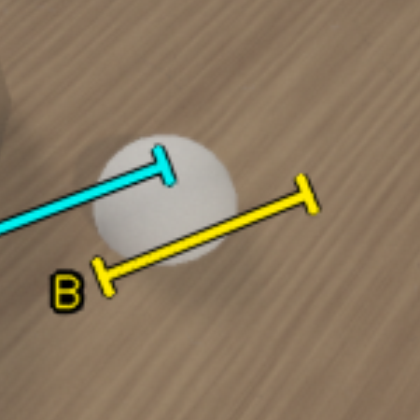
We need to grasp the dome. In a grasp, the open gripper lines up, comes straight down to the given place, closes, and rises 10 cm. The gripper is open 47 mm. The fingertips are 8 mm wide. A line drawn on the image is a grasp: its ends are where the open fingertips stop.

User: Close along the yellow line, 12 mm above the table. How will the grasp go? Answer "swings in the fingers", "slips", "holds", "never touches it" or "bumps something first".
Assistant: never touches it
